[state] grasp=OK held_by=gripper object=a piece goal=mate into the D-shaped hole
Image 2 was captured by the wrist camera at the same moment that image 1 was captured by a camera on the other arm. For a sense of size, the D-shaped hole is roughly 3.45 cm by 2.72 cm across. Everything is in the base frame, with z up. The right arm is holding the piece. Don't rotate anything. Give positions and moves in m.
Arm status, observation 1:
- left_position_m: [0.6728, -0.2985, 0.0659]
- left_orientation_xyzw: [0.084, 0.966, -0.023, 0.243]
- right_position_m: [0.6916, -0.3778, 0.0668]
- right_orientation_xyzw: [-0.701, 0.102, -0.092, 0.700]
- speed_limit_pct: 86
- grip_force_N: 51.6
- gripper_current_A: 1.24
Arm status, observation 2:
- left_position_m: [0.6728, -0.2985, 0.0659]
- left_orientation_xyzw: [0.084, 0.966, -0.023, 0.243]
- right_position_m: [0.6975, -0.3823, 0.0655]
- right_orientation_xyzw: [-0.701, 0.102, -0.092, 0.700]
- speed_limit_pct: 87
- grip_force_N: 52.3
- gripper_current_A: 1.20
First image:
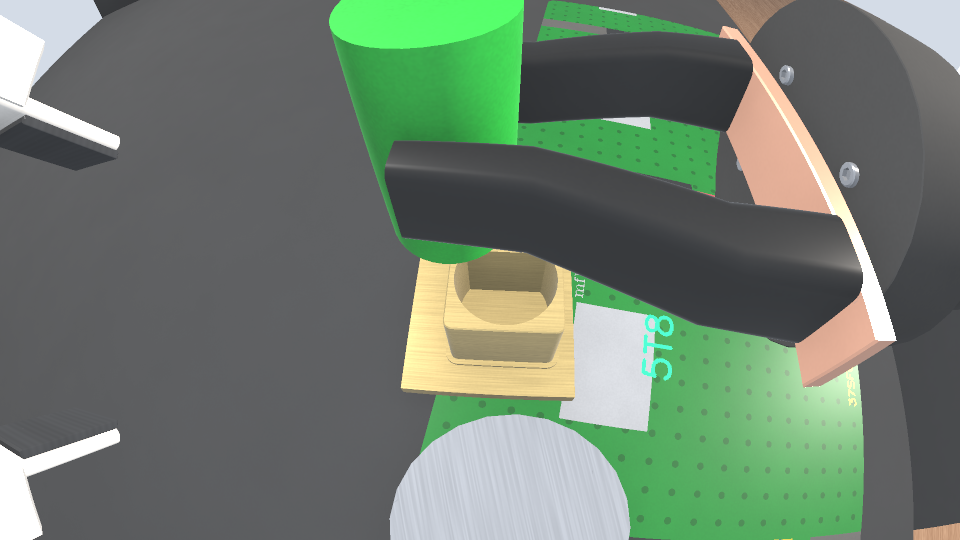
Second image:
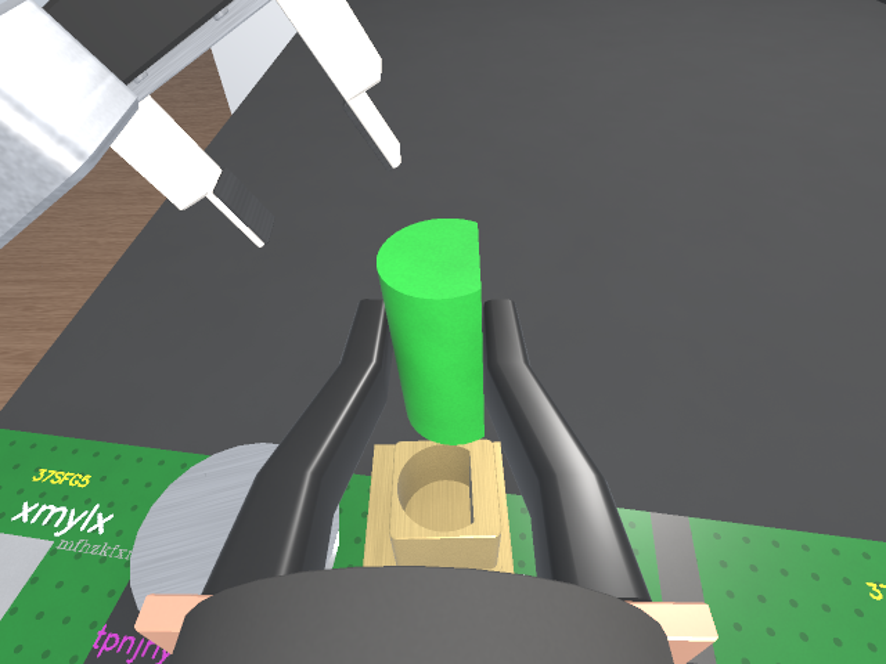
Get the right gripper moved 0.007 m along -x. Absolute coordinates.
[0.6905, -0.3823, 0.0655]

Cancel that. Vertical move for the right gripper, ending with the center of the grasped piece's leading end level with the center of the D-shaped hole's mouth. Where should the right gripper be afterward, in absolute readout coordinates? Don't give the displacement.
[0.6975, -0.3823, 0.0374]
